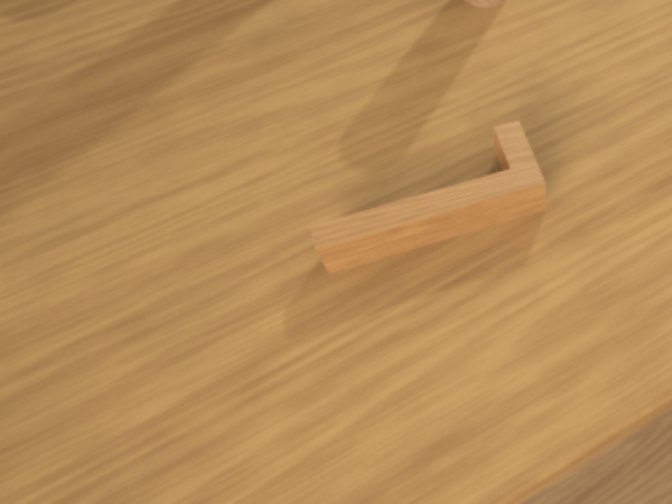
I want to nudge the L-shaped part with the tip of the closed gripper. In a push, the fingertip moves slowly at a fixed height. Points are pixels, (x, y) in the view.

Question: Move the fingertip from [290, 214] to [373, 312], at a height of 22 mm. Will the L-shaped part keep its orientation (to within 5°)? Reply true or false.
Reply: false
